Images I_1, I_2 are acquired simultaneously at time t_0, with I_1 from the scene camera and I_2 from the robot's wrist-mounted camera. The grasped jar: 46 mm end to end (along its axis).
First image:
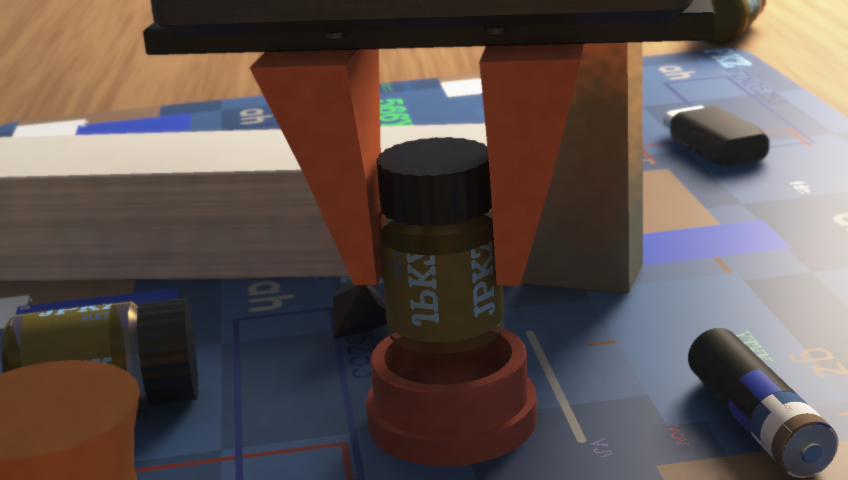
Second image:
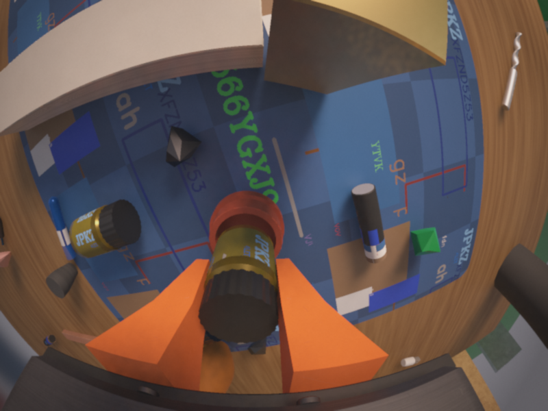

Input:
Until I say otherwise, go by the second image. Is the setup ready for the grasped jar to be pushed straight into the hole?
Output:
Yes. It's lined up and straight, so push it straight in.
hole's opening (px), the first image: [447, 353]
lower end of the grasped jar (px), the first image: [446, 334]
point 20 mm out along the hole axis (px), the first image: [443, 278]
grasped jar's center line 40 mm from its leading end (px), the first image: [435, 179]
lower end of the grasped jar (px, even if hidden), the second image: [244, 248]
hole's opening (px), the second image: [245, 241]
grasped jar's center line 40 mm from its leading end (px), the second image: [239, 309]
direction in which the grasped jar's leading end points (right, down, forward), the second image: [-0.02, -0.39, 0.92]
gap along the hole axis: 5.6 mm
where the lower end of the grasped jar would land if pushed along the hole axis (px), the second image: [245, 242]
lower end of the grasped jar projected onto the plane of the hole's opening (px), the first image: [447, 354]
